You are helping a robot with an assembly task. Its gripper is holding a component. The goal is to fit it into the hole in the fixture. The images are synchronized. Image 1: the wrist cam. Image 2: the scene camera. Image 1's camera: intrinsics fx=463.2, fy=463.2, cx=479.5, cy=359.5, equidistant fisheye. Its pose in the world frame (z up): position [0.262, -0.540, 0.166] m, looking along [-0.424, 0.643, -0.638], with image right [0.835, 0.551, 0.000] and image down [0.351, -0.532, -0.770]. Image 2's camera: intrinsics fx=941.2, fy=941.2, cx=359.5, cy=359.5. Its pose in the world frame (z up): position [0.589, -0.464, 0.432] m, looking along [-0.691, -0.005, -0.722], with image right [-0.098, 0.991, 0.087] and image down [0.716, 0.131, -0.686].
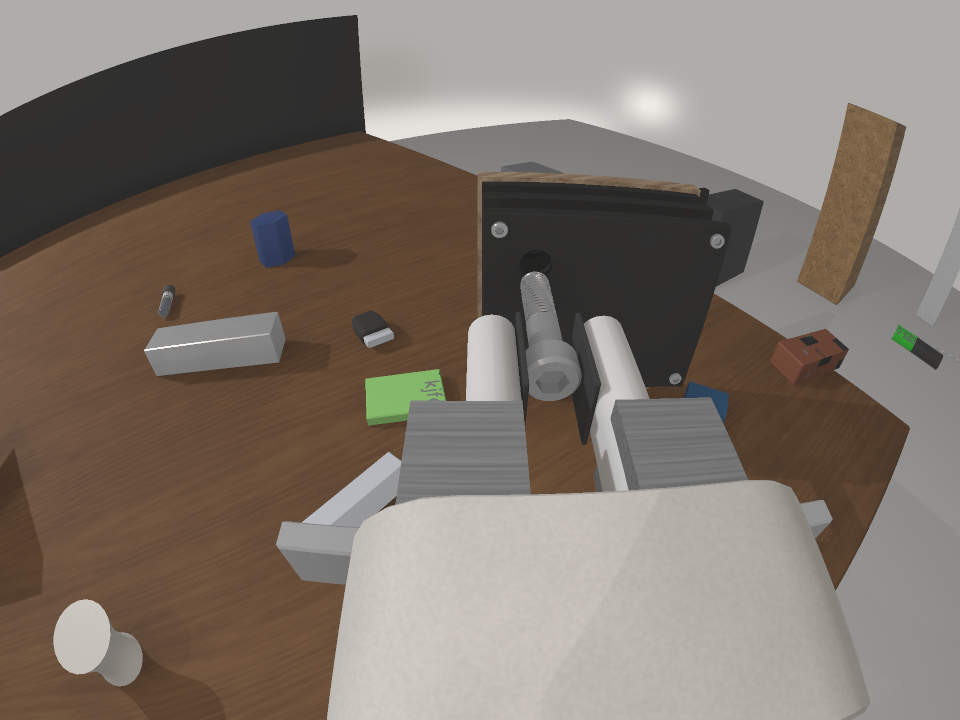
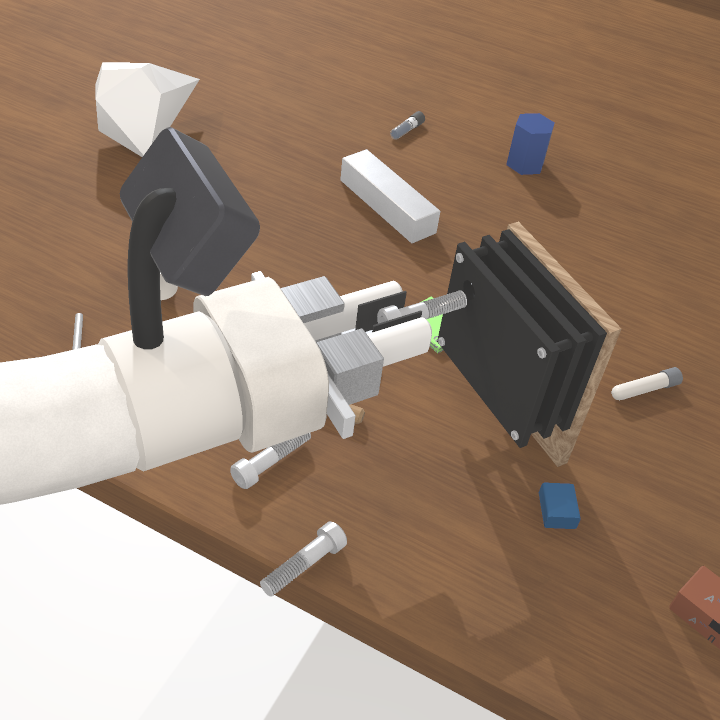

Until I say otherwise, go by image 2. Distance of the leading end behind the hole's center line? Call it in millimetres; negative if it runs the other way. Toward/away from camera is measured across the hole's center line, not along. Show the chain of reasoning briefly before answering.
Image 2: leading end at x=462, y=298, hole at x=469, y=290
Image 1: leading end at x=534, y=283, hole at x=536, y=264
Let g be the gap along the axis, d the offset away from image 2's camera, and s the offset downward in image 2
s ≈ 3.5 mm
In image 2 it looks 4.7 mm out along the axis: 0.87 g + 0.49 d = 4.7
In image 1 it looks -1.9 mm across the axis (right is positive): -0.82 d + 0.57 s = -1.9
Solving: g = 2.7 mm, d = 4.8 mm
Final answer: 4.8
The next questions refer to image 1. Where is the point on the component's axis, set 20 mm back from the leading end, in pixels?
x=540, y=316
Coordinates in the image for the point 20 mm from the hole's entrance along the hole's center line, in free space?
x=542, y=295
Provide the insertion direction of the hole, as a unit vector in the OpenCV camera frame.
[0.00, -0.64, 0.77]
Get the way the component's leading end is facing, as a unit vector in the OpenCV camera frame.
[0.00, -0.64, 0.77]
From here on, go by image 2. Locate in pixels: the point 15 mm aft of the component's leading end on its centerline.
x=439, y=305
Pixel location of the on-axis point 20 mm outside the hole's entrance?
x=437, y=299
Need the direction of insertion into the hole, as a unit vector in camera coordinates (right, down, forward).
[0.88, -0.28, 0.38]
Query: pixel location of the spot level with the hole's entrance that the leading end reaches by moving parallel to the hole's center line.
x=466, y=297
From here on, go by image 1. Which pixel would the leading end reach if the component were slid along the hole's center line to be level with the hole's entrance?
x=533, y=279
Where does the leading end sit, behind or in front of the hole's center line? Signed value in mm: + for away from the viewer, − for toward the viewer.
5.5
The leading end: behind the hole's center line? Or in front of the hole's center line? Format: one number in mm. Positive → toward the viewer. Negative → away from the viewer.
-5.5
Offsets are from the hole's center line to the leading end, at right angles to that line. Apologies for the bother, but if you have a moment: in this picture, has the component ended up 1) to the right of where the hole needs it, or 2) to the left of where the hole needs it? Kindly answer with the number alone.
2
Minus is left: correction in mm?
1.8 mm
